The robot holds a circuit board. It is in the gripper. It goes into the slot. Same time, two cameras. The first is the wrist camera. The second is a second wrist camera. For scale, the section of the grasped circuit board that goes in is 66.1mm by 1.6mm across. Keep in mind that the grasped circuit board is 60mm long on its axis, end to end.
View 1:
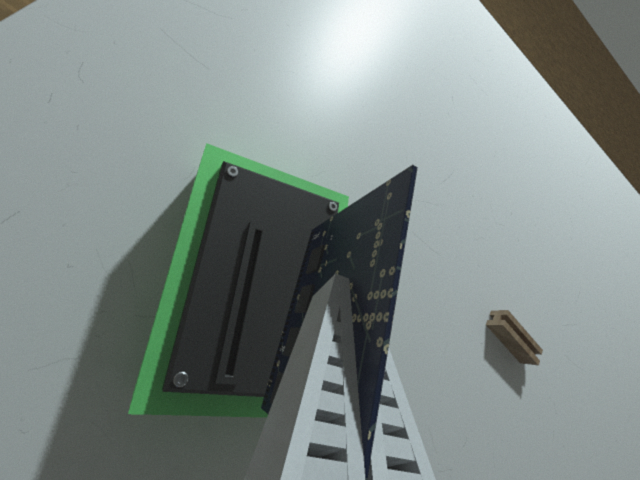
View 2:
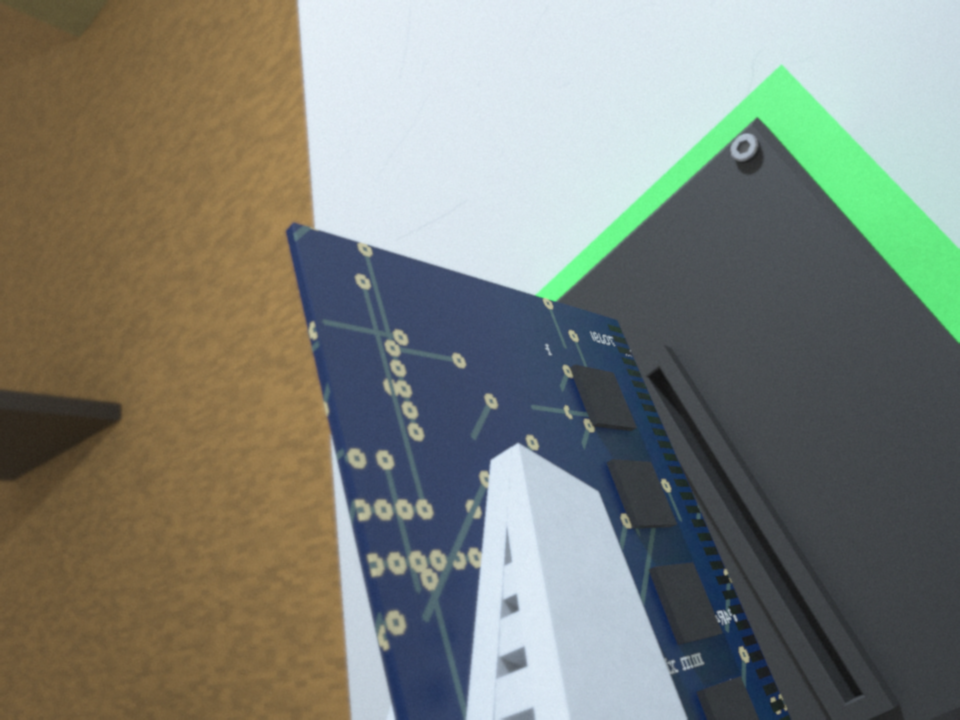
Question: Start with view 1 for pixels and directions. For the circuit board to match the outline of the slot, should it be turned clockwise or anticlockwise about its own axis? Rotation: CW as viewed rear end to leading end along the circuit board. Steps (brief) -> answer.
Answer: Across its leading end, its midline runs from [263, 404] to [312, 233]
Matched to the slot, that would run from [275, 405] to [303, 230]
So it's rolled about 7° clockwise
=> anticlockwise
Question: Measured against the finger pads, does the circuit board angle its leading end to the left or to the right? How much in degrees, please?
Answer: 0°
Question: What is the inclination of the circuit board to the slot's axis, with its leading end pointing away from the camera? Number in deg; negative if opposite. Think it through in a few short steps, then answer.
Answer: If it were straight, the circuit board would be seen about 23° from end-on
It's seen about 20° from end-on
Its rear end leans 23 - 20 = 3° nearer to the camera, so its leading end points further from the camera
=> 3
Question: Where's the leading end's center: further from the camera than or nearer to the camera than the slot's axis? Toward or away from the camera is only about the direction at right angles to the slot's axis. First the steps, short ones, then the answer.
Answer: View 1: leading end at [290, 310], slot at [245, 297]
View 2: leading end at [698, 517], slot at [741, 516]
Let g be the gap along the axis, d the offset away from view 1's camera, and s the offset downward in view 1
s ≈ 7.6 mm
In view 1 it looks 15.1 mm out along the axis: 0.26 g + 0.96 d - 0.09 s = 15.1
In view 2 it looks 5.7 mm out along the axis: 0.39 g - 0.61 d - 0.69 s = 5.7
Solving: g = 37.8 mm, d = 6.2 mm
=> further
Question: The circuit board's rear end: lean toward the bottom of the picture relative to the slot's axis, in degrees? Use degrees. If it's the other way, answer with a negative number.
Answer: -1
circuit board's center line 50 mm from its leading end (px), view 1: [365, 302]
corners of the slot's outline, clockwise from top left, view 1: [255, 229], [262, 231], [232, 376], [225, 375]
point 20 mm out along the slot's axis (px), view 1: [257, 294]
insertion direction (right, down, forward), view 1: [-0.47, 0.22, 0.86]
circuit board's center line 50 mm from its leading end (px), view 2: [442, 523]
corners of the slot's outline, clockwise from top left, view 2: [646, 376], [658, 367], [862, 695], [844, 703]
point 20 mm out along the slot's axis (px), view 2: [691, 515]
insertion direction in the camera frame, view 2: [0.66, 0.16, 0.74]
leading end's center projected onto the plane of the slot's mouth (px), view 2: [795, 519]
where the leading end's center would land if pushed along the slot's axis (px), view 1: [259, 312]
